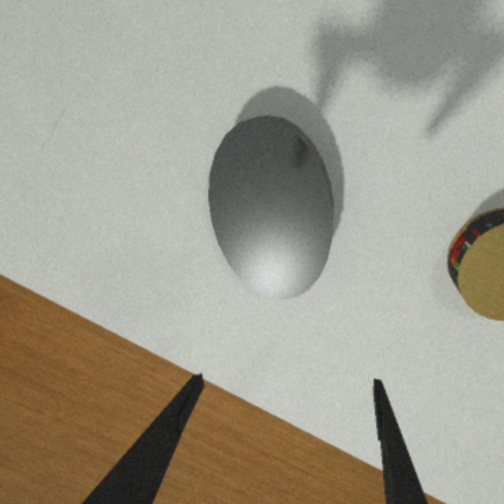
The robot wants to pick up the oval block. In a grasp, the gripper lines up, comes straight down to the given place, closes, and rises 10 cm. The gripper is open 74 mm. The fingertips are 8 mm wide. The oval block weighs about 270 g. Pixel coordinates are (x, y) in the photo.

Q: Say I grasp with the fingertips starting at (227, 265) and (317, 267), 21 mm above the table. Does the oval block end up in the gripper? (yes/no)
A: no
